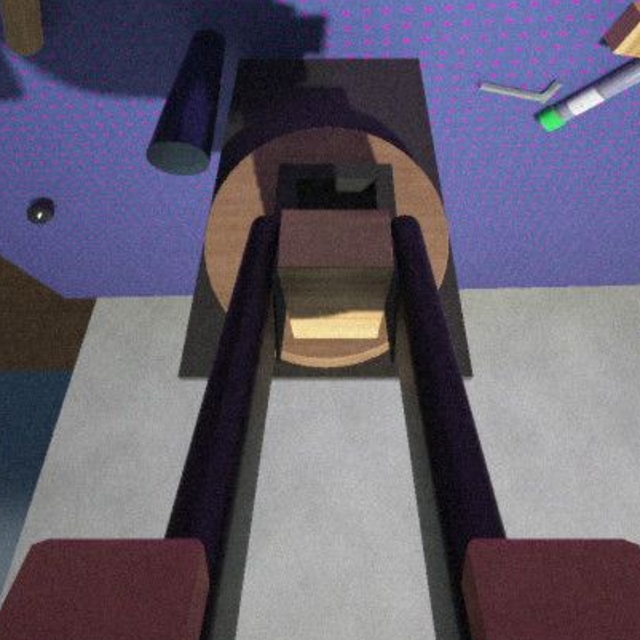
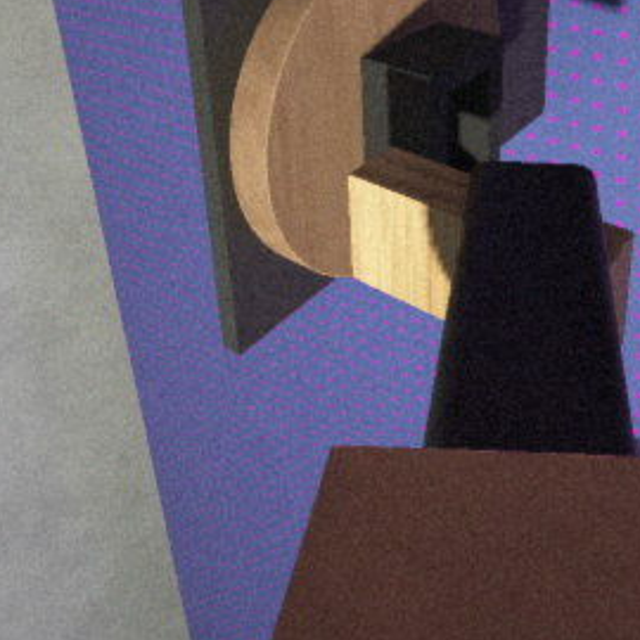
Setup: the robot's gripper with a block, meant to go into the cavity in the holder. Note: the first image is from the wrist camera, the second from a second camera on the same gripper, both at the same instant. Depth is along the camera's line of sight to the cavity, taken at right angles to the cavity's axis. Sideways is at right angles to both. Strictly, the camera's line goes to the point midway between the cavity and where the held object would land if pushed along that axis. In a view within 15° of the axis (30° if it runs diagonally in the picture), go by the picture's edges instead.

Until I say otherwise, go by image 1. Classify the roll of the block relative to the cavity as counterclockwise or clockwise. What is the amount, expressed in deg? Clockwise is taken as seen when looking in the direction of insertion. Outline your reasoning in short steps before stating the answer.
Across its leading end, its midline runs from (295, 314) to (375, 314)
Matched to the cavity, that would run from (295, 314) to (375, 314)
So it's rolled about 0°
=> 0 deg
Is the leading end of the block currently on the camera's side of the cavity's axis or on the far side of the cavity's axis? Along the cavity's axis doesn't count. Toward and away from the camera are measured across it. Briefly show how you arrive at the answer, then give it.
Image 1: leading end at (335, 314), cavity at (335, 201)
Image 2: leading end at (371, 210), cavity at (468, 133)
Let g be the gap along the axis, d the offset away from image 1's camera, and s the offset to the right in image 1
s ≈ 0.0 mm
In image 1 it looks -33.2 mm out along the axis: 0.47 g + 0.88 d = -33.2
In image 2 it looks -14.3 mm out along the axis: 0.87 g + 0.41 d + 0.27 s = -14.3
Solving: g = 1.8 mm, d = -38.7 mm
=> Camera's side
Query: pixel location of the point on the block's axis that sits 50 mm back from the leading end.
(335, 246)
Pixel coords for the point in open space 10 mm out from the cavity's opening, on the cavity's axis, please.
(335, 187)
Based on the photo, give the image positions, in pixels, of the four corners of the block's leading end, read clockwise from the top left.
(296, 292), (374, 292), (376, 338), (294, 338)
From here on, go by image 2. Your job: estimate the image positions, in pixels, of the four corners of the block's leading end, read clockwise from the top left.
(347, 174), (390, 146), (393, 242), (351, 276)
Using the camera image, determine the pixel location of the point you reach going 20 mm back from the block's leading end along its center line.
(450, 242)
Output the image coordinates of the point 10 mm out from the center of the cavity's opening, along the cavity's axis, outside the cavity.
(502, 144)
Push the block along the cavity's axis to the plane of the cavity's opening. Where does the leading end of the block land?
(365, 208)
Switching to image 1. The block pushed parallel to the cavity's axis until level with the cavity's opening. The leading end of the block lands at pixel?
(335, 316)
